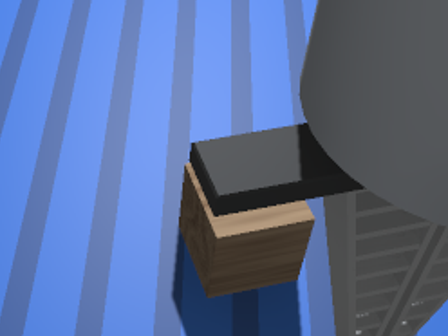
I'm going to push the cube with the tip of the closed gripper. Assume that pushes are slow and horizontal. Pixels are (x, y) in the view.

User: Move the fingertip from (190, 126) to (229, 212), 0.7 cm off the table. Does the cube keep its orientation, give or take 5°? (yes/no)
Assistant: yes
